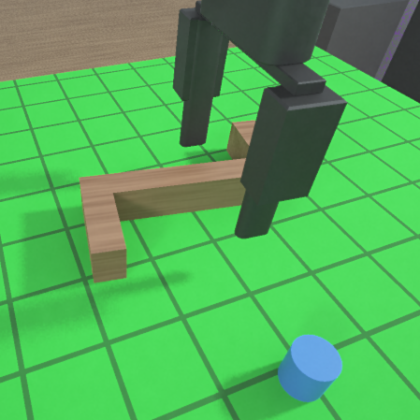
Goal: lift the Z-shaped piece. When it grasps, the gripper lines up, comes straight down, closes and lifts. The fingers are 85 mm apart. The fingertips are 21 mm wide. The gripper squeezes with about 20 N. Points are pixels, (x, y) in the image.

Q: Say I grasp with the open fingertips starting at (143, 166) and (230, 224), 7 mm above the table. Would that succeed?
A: Yes
